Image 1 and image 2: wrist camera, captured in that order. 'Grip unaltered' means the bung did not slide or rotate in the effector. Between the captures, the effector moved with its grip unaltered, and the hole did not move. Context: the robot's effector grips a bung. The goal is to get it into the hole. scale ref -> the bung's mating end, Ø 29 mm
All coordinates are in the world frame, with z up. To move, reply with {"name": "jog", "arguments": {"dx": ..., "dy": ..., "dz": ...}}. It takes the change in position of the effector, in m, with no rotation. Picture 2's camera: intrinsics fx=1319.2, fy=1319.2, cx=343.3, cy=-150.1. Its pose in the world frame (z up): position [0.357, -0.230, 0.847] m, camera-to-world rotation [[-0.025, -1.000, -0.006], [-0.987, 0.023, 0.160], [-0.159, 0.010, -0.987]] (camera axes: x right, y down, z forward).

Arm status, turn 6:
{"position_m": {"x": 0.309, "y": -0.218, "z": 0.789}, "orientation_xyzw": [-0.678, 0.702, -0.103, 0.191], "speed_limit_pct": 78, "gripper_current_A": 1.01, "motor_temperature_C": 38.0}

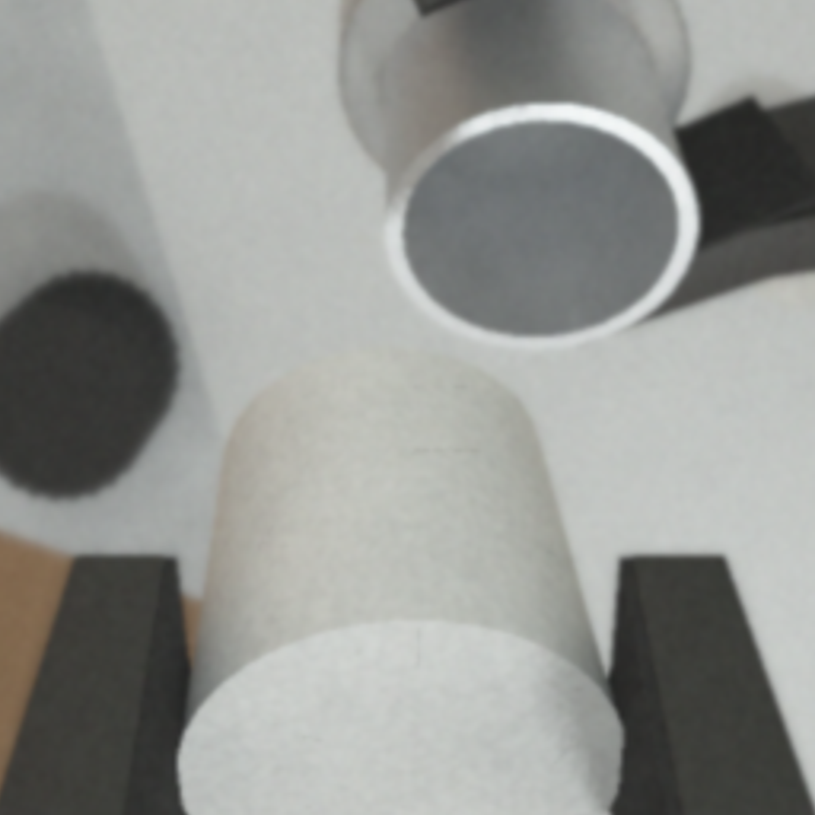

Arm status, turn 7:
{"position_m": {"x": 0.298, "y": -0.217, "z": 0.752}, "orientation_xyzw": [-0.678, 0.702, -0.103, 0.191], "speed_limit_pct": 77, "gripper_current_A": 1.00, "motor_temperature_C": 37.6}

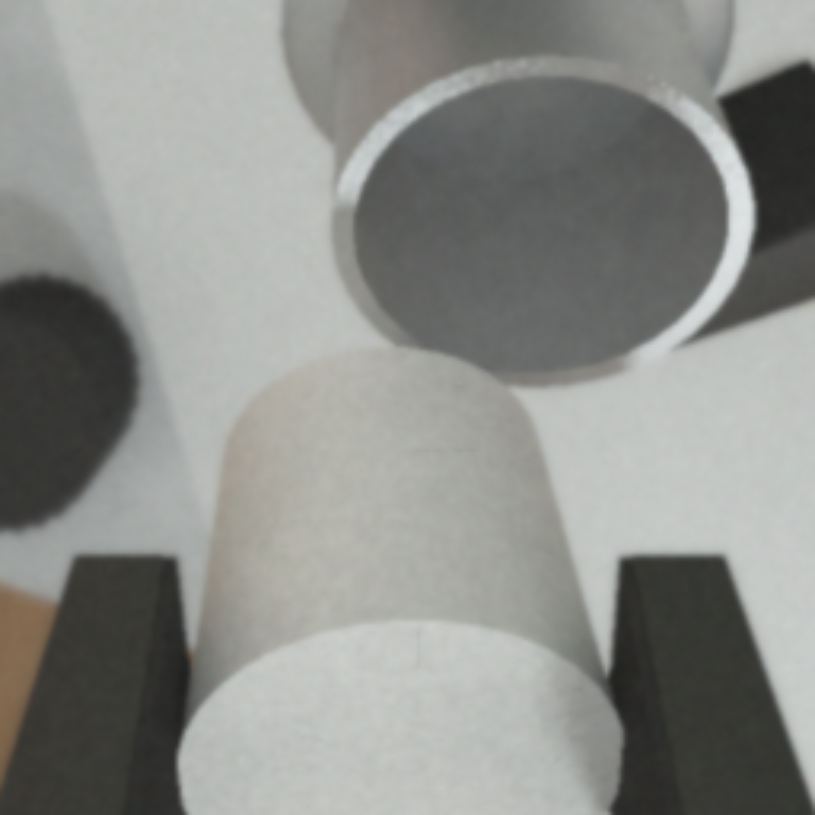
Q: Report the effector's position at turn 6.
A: {"x": 0.309, "y": -0.218, "z": 0.789}

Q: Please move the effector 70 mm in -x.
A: {"name": "jog", "arguments": {"dx": -0.070, "dy": 0.000, "dz": 0.000}}
